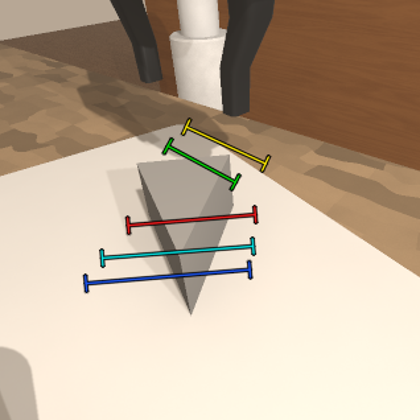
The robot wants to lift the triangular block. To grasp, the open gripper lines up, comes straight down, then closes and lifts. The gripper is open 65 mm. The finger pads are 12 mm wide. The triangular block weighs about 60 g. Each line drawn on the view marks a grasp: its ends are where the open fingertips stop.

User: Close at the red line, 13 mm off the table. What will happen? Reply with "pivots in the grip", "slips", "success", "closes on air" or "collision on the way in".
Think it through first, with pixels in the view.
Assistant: Open fingertips: [128, 225] and [255, 214]
Way in: clear.
The fingers overlap it by 22 mm from their tips.
Width at the pads: 34 mm
Once gripped, the pads press on it about 20° from head-on.
Weight: about 60 g
Center of mass: [187, 212], 1 mm horizontally from the middle of where it's gripped
The pads can hold that.
Answer: success
